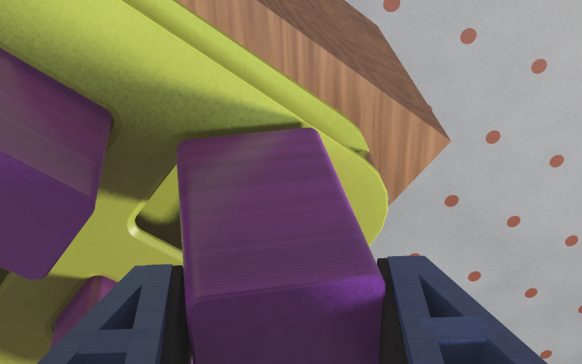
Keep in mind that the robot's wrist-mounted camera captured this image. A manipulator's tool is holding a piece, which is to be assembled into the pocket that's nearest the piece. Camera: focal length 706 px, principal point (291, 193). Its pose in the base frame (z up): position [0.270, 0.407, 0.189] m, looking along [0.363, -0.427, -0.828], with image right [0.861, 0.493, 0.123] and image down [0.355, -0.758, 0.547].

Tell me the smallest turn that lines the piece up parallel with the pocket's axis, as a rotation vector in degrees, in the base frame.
[3, -1, 0]
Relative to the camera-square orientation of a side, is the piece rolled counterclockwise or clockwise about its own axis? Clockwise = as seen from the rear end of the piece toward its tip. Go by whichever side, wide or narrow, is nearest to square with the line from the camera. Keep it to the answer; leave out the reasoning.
Clockwise
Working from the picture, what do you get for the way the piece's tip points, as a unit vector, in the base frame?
[-0.02, -0.04, -1.00]
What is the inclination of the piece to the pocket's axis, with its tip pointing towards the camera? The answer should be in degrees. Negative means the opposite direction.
-1
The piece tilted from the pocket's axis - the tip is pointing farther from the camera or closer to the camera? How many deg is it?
1° farther
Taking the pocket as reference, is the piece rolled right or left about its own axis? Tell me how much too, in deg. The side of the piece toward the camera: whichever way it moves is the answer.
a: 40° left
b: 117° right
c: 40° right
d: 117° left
a
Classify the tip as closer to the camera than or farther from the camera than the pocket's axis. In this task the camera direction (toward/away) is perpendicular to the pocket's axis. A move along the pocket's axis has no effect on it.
Closer
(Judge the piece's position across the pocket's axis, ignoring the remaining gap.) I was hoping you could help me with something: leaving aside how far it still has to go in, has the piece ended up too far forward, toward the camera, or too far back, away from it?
forward
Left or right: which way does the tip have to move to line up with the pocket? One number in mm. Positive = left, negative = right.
7.1
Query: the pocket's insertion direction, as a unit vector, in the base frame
[0.00, 0.00, -1.00]
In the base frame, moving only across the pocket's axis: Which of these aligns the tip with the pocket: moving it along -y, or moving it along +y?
-y
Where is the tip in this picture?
(250, 176)
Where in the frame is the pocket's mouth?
(214, 225)
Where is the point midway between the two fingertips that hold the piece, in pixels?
(281, 297)
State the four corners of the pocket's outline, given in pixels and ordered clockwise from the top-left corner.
(184, 156), (298, 222), (241, 285), (128, 228)
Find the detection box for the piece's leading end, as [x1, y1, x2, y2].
[174, 125, 320, 225]
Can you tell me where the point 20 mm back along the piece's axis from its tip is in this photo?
(267, 245)
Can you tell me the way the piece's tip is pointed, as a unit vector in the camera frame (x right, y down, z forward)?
[-0.17, -0.52, 0.84]
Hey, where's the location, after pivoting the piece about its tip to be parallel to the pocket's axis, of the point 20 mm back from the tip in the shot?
(261, 249)
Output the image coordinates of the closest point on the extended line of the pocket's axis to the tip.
(215, 234)
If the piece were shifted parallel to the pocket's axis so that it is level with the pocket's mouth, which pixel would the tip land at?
(249, 167)
